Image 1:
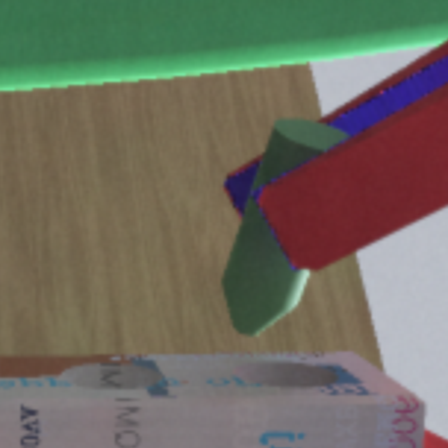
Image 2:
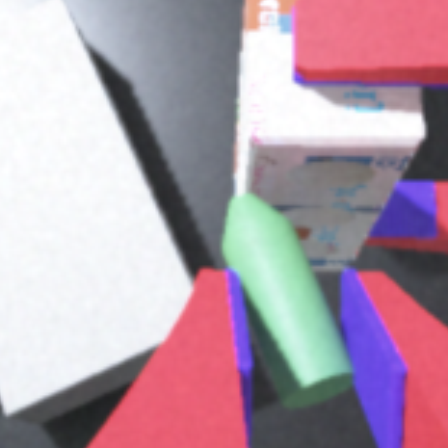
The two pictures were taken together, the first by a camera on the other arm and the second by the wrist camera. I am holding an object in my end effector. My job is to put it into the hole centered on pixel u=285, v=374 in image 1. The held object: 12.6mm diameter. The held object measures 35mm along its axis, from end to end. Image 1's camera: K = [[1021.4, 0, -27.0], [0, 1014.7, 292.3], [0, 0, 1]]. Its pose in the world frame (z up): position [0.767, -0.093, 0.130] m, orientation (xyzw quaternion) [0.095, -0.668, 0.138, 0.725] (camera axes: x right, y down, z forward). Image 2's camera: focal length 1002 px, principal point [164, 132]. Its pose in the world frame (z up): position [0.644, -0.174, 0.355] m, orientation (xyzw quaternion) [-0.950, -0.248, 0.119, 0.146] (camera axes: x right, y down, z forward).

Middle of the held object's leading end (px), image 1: [245, 328]
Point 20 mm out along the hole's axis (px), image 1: [290, 244]
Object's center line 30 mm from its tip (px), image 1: [304, 165]
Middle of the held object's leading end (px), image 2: [241, 199]
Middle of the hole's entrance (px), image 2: [330, 175]
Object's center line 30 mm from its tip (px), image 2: [308, 360]
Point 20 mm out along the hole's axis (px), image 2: [335, 292]
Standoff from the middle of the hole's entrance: 3.7 mm
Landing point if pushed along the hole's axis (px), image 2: [241, 179]
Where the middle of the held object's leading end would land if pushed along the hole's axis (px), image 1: [244, 350]
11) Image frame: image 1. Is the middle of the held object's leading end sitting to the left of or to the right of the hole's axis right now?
Left
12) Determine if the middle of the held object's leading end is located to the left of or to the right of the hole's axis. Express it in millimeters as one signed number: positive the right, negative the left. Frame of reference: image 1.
-6.4
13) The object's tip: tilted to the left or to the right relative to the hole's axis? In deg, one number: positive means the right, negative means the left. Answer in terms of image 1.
-15
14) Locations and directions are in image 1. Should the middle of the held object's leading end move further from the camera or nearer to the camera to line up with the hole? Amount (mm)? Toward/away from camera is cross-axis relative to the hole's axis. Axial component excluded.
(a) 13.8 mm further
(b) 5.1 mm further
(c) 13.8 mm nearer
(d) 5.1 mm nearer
c
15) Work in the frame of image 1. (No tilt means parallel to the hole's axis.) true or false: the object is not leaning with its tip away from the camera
false
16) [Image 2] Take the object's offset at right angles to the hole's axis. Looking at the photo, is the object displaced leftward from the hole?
Yes
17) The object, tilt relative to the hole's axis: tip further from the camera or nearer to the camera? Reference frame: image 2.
Further
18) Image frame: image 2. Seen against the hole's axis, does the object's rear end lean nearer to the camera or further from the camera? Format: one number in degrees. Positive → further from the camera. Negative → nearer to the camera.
-10
